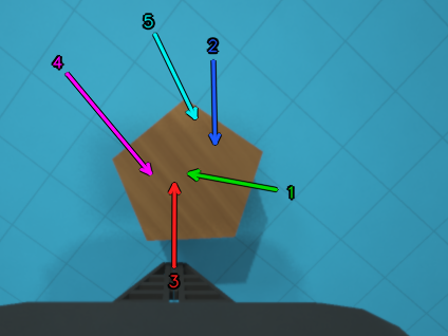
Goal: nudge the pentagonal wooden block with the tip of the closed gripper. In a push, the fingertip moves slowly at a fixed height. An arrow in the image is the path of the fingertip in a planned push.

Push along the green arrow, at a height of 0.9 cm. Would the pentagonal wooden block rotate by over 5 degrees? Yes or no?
No
